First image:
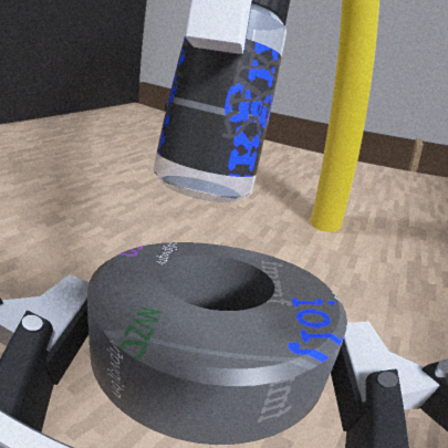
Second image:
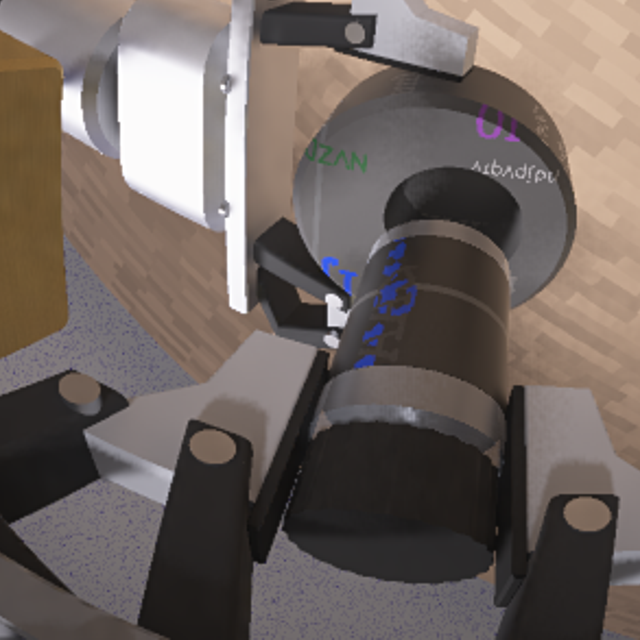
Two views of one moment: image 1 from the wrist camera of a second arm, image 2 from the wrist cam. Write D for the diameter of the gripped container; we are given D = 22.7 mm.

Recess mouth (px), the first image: [216, 279]
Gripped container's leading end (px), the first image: [200, 188]
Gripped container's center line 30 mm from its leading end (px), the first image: [230, 59]
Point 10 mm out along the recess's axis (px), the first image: [222, 244]
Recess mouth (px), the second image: [453, 225]
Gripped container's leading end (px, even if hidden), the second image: [440, 265]
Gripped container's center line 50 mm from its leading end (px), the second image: [390, 529]
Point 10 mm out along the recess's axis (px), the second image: [448, 253]
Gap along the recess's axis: 23.1 mm
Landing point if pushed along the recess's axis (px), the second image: [452, 198]
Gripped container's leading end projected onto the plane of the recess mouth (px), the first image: [188, 275]
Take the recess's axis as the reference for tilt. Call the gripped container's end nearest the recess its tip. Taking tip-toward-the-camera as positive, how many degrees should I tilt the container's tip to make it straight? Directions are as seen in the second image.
-4 degrees
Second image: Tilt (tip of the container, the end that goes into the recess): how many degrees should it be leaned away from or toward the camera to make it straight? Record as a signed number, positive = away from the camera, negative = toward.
4°
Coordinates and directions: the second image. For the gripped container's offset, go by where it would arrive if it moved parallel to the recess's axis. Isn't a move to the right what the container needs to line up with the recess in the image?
Yes
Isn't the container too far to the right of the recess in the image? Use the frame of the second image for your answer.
No
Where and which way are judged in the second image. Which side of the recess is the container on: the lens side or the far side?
the lens side
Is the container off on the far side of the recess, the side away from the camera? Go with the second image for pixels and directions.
No
